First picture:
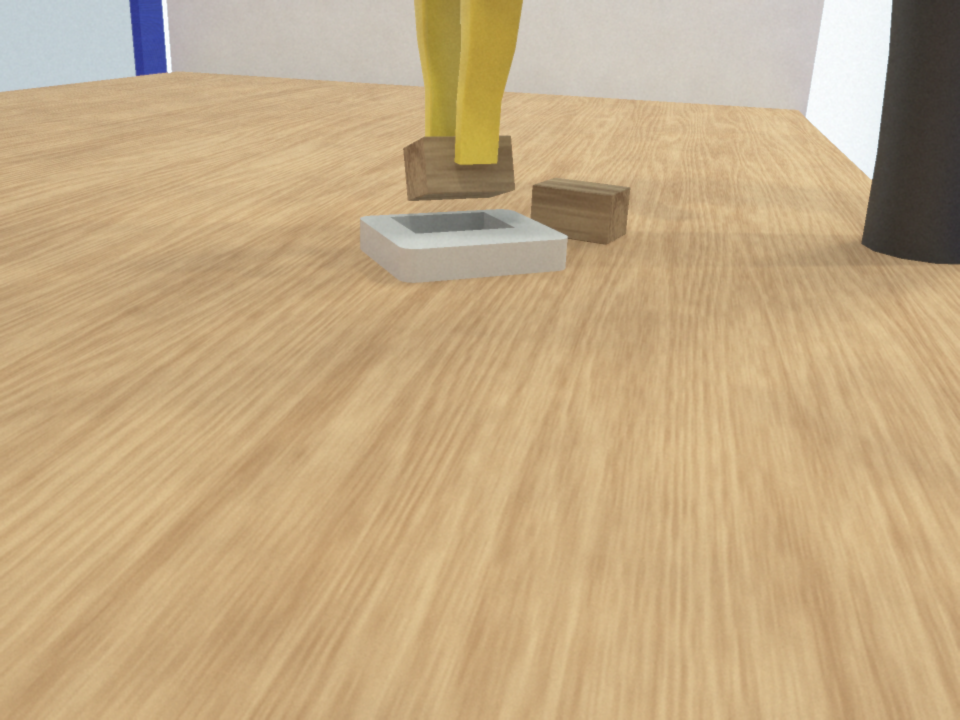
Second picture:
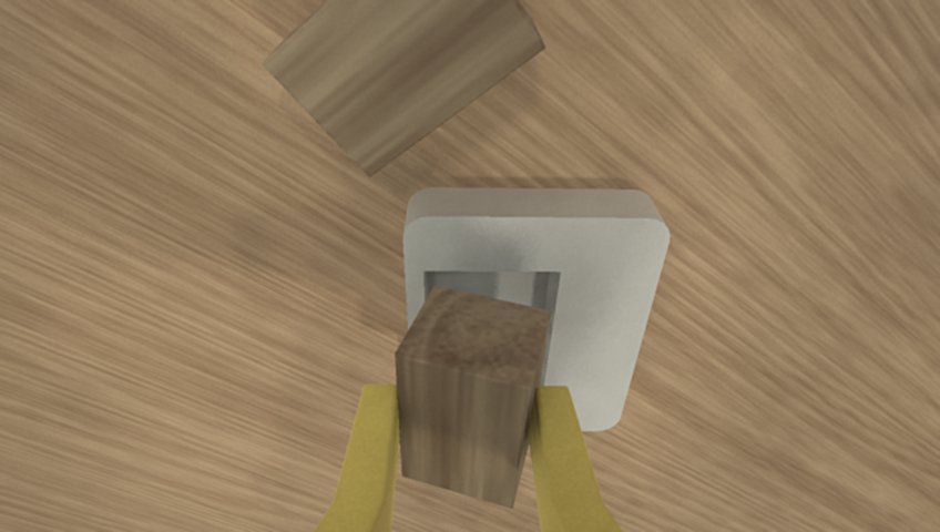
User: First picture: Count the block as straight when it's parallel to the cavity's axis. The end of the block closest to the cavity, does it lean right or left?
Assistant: It leans right.
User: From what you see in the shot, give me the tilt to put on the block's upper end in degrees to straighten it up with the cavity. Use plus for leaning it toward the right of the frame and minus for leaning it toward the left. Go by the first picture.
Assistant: 7°
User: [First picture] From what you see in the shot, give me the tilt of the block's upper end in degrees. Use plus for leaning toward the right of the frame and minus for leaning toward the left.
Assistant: -7°
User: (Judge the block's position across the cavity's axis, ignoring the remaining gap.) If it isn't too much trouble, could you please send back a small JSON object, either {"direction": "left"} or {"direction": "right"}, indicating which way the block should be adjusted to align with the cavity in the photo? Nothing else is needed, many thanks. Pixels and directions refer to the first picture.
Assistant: {"direction": "left"}
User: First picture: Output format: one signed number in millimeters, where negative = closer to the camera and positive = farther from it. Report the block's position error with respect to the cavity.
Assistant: 3.0
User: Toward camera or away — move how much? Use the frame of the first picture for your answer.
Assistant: 3.0 mm toward the camera.
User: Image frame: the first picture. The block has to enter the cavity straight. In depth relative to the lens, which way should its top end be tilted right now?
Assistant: Toward the lens
